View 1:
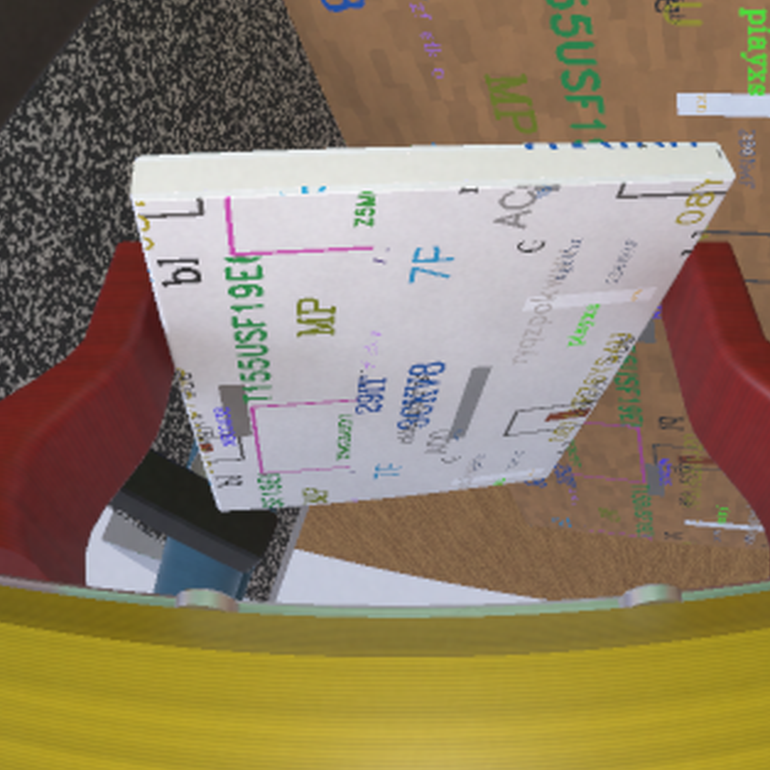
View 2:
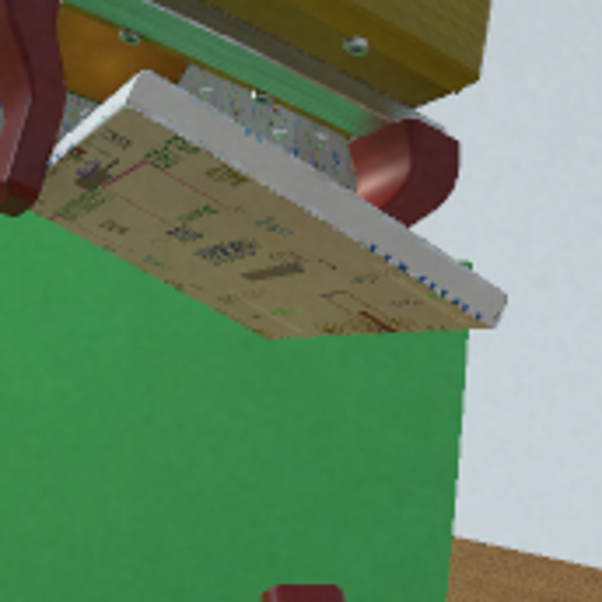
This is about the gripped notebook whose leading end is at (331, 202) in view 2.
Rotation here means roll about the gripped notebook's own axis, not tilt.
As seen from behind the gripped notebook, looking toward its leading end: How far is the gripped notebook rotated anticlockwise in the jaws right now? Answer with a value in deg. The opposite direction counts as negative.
9

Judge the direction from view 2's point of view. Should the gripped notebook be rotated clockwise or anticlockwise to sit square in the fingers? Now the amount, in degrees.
Anticlockwise, 9°
